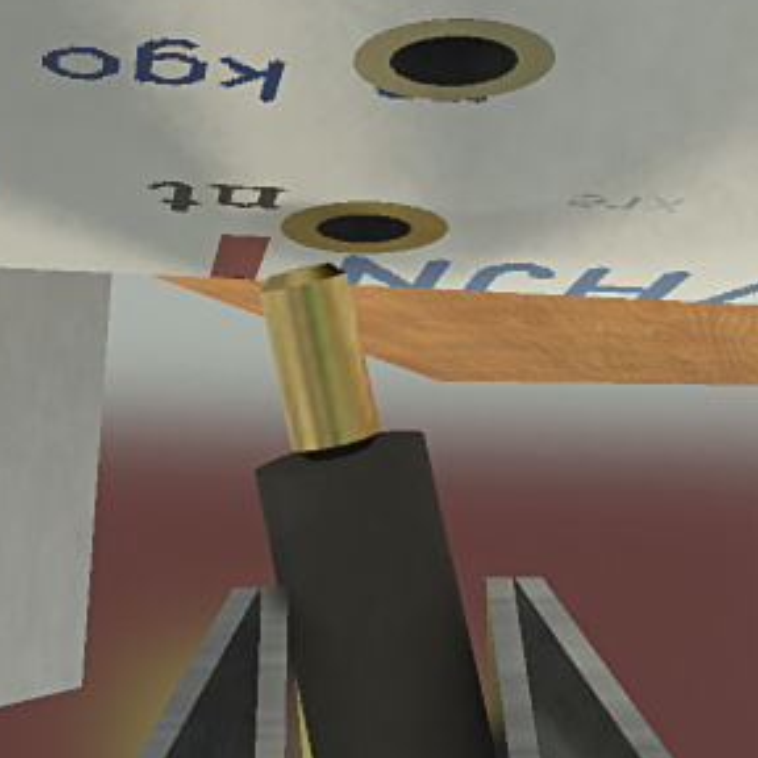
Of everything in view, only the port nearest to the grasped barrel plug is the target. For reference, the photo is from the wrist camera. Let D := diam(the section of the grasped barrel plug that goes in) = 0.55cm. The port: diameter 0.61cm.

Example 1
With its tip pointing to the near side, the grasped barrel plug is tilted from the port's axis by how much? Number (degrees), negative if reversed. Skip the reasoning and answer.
18.3
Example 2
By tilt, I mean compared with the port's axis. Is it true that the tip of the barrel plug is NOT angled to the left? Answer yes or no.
no
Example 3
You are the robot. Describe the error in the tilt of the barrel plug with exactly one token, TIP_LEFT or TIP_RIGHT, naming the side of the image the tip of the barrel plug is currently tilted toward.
TIP_LEFT
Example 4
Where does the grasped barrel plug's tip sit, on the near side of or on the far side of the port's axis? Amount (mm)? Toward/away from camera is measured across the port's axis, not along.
1.8 mm to the near side
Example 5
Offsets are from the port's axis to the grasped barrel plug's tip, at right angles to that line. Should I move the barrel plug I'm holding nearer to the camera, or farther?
I should move it farther.
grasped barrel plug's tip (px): (300, 268)
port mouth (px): (364, 228)
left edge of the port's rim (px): (316, 228)
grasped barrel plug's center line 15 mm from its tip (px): (354, 522)
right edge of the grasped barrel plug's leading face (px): (330, 262)
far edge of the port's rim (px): (363, 242)
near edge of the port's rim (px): (364, 213)
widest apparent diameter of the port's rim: 96 px
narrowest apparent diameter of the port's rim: 29 px
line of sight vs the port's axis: 72.6°
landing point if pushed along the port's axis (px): (300, 219)
